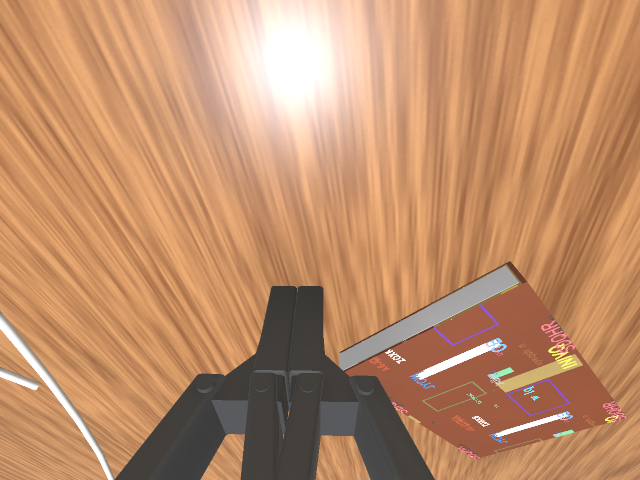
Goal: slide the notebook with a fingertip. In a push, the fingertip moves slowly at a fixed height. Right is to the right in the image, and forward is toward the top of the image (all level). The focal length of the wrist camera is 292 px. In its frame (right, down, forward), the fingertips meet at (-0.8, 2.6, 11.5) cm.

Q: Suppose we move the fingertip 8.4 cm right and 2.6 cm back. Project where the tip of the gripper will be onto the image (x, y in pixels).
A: (490, 348)

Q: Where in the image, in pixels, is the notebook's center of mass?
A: (488, 386)

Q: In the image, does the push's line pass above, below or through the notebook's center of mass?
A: Above it

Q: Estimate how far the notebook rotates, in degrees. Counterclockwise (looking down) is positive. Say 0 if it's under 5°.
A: -15
